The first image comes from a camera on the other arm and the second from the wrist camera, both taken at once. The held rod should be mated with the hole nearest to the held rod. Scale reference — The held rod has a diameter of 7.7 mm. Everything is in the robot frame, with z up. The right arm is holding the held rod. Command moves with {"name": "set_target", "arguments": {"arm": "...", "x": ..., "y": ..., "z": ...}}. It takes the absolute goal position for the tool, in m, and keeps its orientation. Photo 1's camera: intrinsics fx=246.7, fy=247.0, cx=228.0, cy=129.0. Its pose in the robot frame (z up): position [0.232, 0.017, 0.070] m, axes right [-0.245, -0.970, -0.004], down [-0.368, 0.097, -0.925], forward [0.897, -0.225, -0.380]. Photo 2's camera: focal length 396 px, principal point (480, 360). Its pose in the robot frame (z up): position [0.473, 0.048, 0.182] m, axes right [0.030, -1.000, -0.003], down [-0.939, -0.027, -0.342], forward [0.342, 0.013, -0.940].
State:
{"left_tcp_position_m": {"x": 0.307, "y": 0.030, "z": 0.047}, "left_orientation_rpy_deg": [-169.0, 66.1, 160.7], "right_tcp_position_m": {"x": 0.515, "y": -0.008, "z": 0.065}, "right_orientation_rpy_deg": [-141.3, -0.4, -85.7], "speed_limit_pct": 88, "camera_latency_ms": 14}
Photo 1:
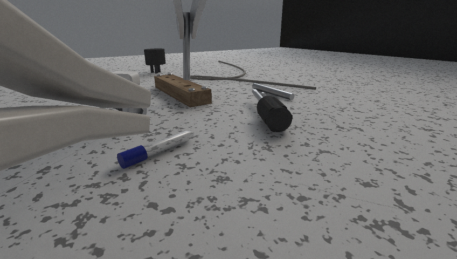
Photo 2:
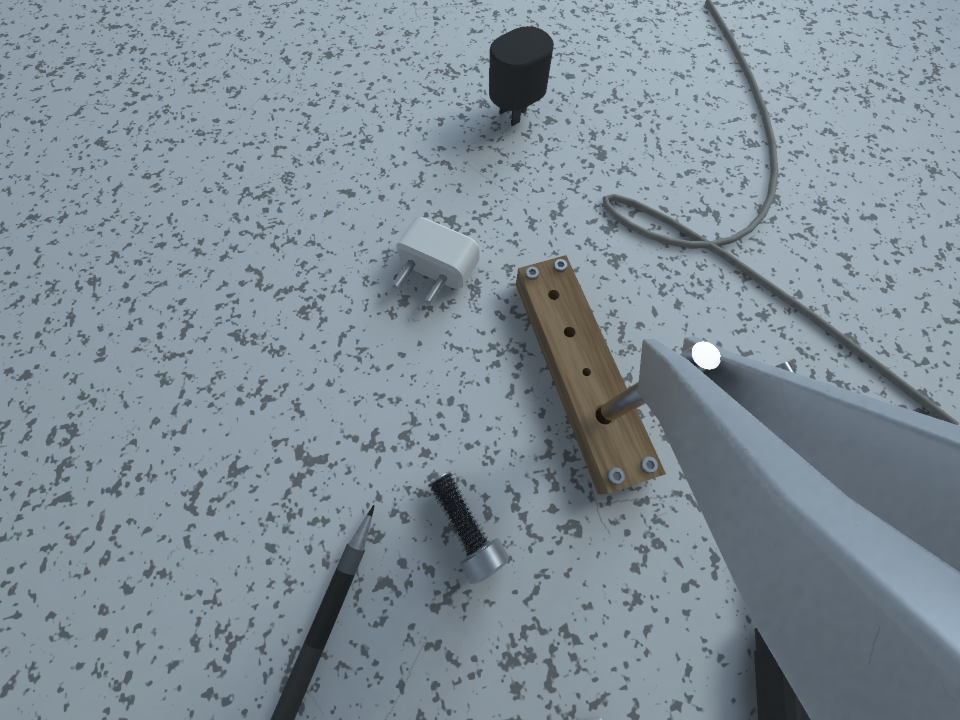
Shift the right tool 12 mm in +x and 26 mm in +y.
{"name": "set_target", "arguments": {"arm": "right", "x": 0.527, "y": 0.018, "z": 0.065}}
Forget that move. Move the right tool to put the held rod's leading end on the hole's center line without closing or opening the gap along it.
{"name": "set_target", "arguments": {"arm": "right", "x": 0.515, "y": -0.008, "z": 0.065}}
